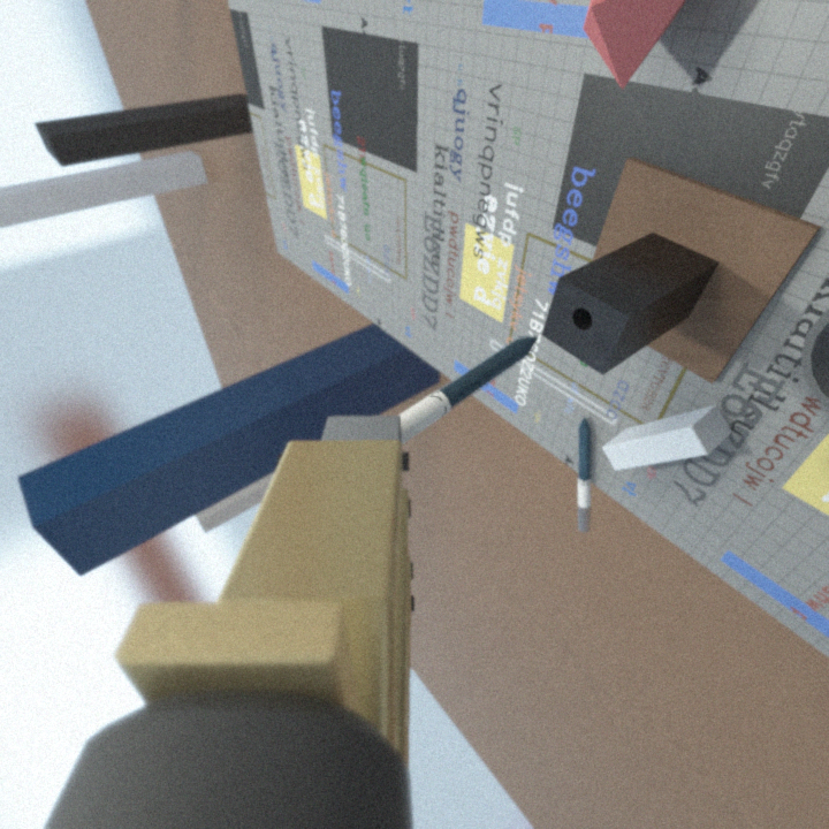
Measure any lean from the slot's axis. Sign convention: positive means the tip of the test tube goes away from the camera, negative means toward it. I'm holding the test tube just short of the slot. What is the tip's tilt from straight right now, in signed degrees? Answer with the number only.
-3

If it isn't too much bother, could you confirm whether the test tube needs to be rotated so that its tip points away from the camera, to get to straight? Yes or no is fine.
Yes

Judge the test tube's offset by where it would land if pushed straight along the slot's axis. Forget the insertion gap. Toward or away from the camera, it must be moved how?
Toward the camera

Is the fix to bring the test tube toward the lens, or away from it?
Toward the lens, 2.8 mm.

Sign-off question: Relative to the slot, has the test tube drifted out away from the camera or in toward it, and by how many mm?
Out away from the camera, 2.8 mm

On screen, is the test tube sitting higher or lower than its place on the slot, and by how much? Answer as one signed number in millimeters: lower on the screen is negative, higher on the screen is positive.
+2.5 mm

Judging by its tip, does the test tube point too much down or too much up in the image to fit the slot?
up

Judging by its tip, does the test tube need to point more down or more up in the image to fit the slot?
down
